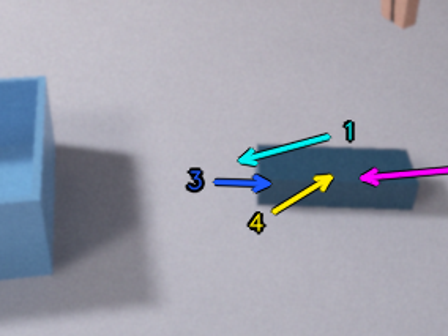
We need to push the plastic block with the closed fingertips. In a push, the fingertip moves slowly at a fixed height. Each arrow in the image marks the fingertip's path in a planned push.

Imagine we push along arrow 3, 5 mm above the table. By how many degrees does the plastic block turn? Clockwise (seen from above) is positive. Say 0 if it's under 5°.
0

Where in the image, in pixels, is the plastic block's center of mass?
[333, 176]
